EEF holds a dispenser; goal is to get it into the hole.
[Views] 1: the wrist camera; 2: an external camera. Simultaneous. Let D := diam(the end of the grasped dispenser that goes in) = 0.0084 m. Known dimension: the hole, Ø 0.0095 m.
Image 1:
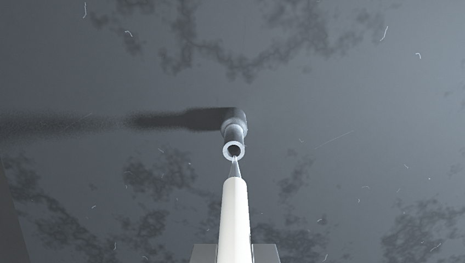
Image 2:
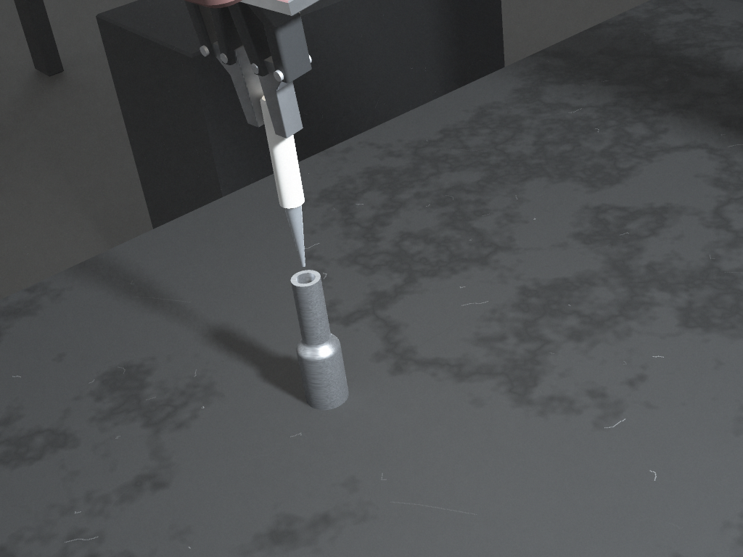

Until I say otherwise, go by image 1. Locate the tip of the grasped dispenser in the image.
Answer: (234, 156)
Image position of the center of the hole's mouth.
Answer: (233, 151)
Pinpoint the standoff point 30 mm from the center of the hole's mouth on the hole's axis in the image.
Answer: (233, 173)
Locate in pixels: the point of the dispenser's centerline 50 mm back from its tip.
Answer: (234, 205)
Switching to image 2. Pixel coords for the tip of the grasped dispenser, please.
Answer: (303, 266)
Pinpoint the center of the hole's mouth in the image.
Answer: (305, 278)
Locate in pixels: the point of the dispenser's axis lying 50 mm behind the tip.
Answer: (286, 173)
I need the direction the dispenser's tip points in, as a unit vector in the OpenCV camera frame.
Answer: [0.11, 0.83, 0.54]
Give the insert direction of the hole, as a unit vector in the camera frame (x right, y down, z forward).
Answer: [0.12, 0.83, 0.54]
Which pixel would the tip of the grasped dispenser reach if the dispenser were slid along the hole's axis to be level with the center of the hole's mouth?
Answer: (306, 279)
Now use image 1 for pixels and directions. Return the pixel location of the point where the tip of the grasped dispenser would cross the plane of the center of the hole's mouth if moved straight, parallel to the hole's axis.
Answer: (234, 151)
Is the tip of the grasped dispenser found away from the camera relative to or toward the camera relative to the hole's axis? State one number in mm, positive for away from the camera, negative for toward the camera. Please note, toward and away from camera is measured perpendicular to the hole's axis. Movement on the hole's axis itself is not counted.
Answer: 0.3
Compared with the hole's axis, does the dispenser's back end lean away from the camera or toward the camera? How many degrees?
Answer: 0 degrees
